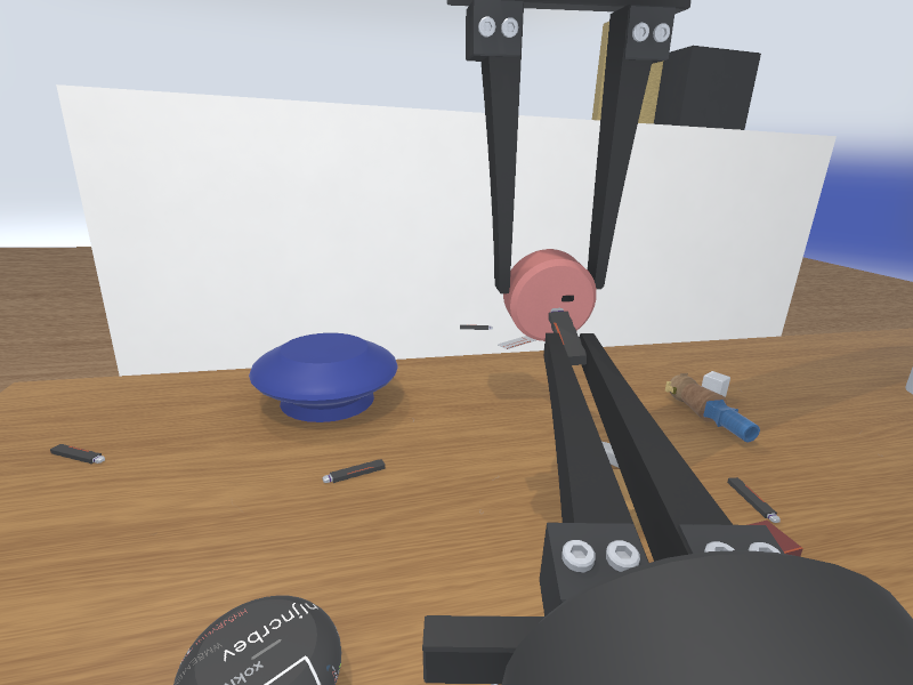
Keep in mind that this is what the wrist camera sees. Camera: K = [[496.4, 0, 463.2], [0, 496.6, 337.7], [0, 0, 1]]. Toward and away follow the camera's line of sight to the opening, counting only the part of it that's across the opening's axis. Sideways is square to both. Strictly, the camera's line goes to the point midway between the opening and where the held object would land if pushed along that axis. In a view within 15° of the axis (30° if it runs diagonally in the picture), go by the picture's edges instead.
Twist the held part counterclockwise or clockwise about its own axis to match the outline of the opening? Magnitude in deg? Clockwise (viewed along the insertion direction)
Clockwise, 6°
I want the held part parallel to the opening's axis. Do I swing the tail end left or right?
Right
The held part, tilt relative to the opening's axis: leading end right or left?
Right
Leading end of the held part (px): (556, 310)
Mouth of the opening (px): (567, 298)
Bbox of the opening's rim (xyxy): [561, 294, 574, 302]
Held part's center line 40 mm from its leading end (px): (575, 360)
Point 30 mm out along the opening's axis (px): (594, 329)
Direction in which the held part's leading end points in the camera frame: [0.00, -0.47, 0.88]
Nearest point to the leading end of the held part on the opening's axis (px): (576, 308)
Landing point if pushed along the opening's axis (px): (548, 300)
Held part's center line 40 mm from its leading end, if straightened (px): (593, 358)
